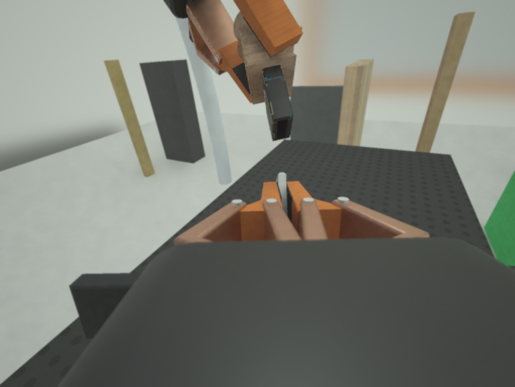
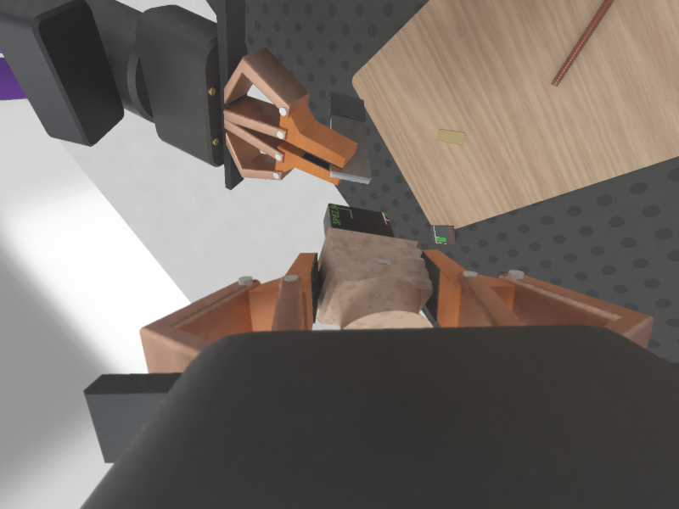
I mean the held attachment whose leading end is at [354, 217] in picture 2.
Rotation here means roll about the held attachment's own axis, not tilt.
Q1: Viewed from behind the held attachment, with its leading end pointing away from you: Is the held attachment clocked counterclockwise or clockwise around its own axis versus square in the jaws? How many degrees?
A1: Clockwise, 17°
